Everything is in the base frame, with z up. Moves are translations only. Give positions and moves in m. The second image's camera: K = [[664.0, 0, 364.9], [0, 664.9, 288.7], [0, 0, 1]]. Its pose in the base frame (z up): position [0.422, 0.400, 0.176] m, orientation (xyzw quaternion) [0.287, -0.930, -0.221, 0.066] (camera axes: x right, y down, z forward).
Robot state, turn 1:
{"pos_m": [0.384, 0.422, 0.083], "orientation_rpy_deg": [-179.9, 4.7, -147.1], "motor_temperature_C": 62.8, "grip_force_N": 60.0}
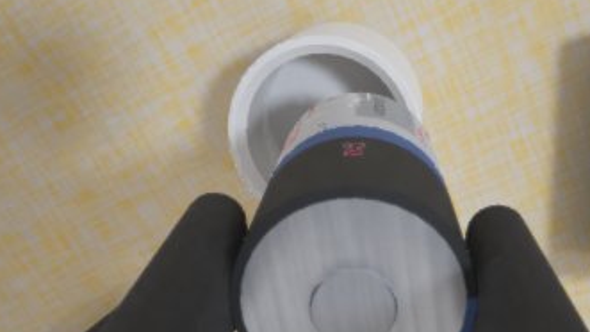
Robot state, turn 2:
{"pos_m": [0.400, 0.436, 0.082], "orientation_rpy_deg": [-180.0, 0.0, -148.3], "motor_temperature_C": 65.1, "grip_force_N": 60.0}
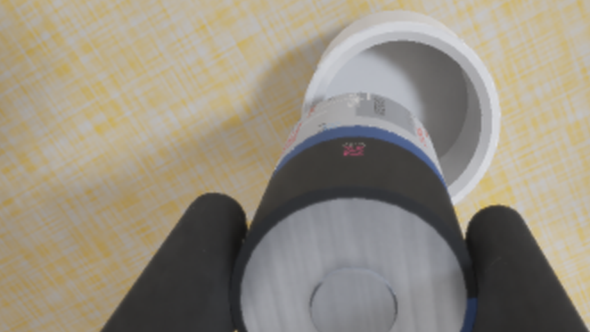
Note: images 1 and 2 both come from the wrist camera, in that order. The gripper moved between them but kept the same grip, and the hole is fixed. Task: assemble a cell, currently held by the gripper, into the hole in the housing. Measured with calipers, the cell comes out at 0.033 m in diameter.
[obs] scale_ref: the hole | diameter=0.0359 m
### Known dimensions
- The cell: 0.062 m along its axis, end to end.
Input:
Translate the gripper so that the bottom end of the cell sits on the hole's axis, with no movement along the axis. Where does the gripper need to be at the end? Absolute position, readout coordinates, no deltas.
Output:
[0.397, 0.425, 0.082]
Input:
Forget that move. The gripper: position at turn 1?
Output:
[0.384, 0.422, 0.083]
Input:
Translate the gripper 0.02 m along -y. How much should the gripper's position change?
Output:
[0.000, -0.020, 0.000]
